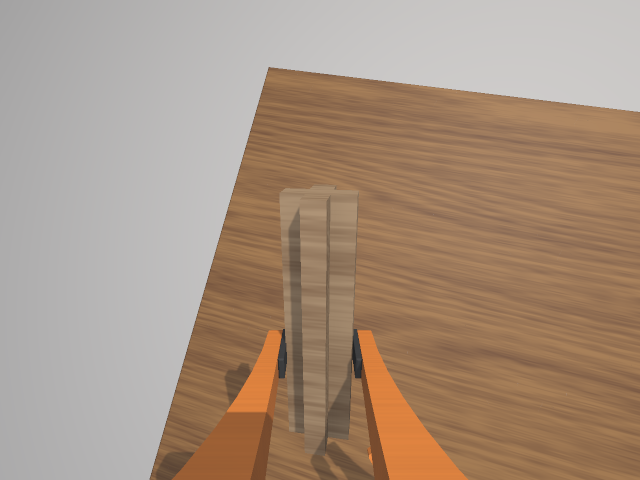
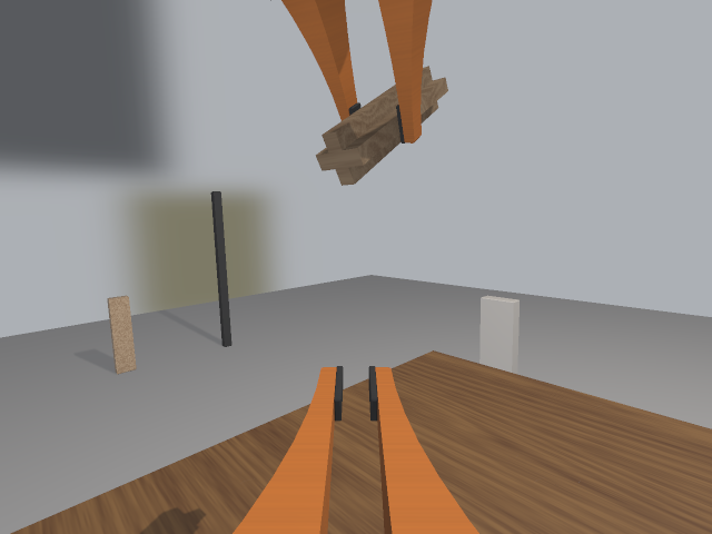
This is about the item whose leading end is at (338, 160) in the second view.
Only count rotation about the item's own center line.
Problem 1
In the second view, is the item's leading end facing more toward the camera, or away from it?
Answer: toward
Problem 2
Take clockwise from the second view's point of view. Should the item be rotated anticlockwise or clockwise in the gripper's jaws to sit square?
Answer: clockwise
